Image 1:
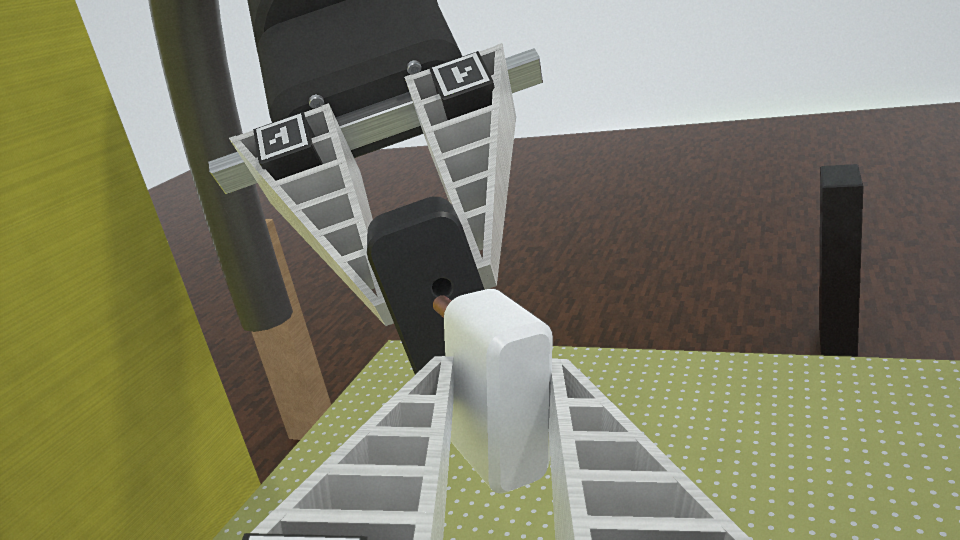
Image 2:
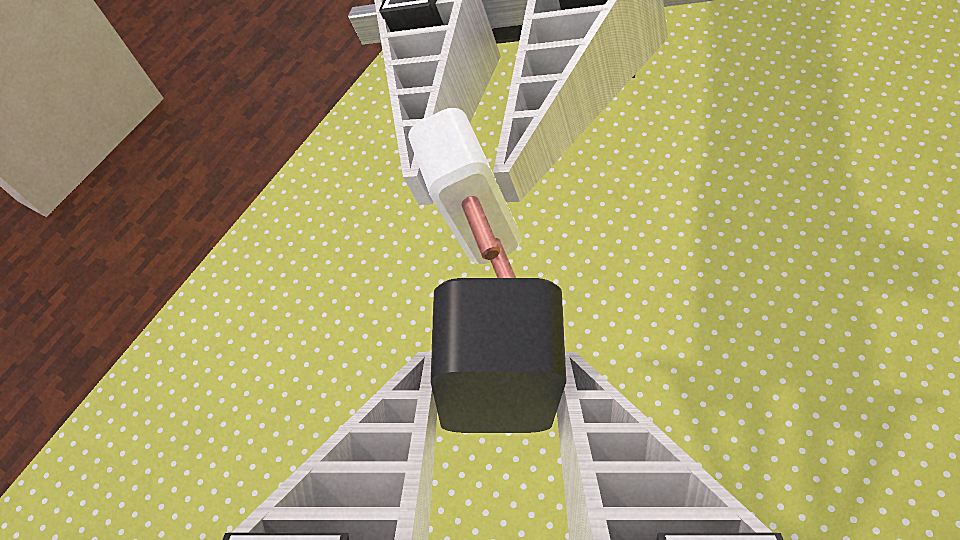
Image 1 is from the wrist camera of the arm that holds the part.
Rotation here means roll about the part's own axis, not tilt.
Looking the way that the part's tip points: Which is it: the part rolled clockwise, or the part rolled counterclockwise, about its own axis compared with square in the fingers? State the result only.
Counterclockwise
